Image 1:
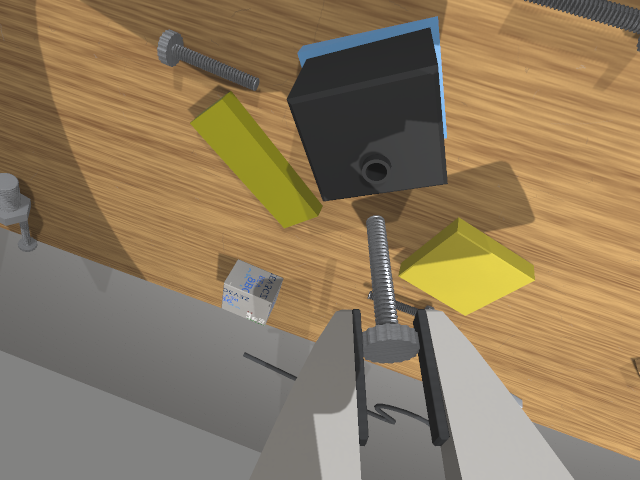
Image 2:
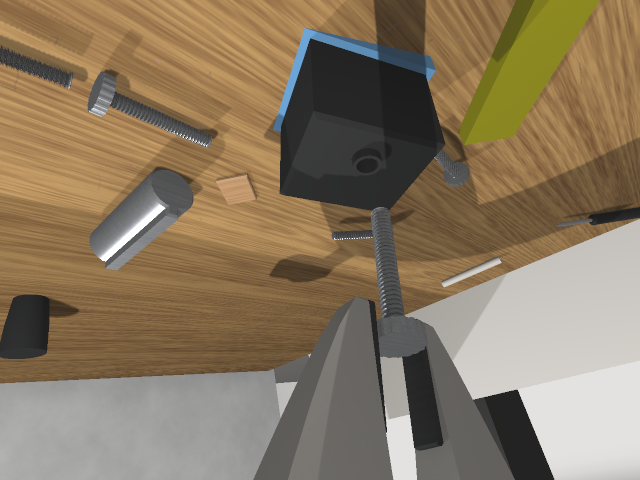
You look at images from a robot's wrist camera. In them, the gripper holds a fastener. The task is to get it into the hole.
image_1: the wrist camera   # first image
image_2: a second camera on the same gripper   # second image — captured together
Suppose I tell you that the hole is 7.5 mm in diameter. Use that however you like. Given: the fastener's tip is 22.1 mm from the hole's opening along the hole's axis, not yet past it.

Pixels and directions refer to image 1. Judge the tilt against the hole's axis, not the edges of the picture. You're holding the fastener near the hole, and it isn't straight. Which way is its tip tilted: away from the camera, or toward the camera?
toward
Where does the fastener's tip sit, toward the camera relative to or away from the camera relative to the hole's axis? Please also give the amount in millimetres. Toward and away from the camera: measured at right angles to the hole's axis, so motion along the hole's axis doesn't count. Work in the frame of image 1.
away, 4 mm
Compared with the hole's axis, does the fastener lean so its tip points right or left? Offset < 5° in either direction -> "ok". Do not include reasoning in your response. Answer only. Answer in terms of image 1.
left
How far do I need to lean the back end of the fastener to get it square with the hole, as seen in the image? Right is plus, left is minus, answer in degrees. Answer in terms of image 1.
-7.6°
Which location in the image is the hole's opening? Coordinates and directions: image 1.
(376,172)
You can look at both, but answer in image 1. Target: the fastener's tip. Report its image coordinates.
(375,221)
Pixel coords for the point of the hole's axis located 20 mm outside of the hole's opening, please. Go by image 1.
(373,208)
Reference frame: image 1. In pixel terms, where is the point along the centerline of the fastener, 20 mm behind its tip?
(381,273)
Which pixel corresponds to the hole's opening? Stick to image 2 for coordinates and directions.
(367,165)
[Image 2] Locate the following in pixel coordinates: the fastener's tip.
(380,213)
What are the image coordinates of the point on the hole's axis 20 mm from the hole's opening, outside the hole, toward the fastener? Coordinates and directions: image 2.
(373,213)
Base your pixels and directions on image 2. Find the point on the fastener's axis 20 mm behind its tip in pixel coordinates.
(386,265)
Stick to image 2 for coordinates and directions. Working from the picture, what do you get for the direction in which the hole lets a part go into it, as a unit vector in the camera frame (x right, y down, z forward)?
[-0.05, -0.86, 0.51]
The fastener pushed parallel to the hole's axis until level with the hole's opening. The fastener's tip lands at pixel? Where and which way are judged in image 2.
(372,159)
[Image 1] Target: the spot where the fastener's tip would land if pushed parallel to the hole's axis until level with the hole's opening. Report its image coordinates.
(378,180)
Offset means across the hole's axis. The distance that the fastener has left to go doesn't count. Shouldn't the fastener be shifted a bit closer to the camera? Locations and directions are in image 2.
No
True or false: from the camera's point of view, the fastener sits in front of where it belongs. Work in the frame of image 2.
True
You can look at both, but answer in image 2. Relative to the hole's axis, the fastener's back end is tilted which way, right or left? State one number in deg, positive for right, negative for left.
-1.0
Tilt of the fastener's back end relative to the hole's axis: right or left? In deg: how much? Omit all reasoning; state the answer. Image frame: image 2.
left, 1.0°
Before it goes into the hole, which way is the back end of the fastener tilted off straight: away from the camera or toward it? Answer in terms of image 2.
The back end is tilted 9.7° toward the camera.
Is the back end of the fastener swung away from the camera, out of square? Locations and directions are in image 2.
No
